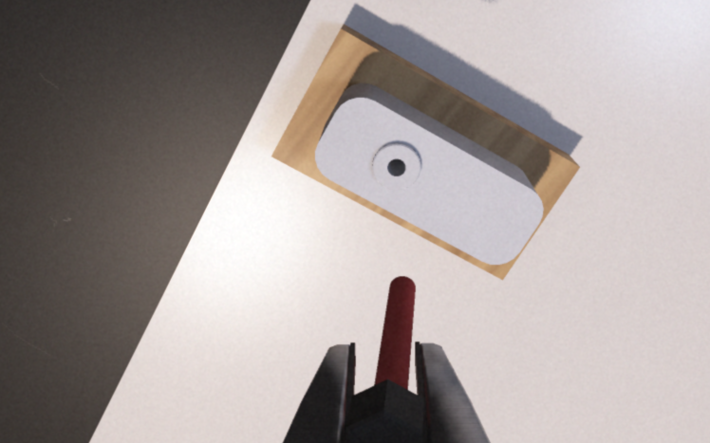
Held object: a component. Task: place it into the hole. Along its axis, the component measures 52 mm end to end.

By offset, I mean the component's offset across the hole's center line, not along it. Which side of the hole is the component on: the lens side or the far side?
the far side
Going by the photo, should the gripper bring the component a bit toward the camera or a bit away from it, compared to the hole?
A bit toward the camera, 2.4 mm.
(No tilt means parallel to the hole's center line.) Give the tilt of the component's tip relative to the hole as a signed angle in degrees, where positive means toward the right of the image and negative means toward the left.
+4°
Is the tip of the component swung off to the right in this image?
Yes.
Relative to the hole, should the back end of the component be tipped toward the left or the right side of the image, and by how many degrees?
Toward the right side, 4 degrees
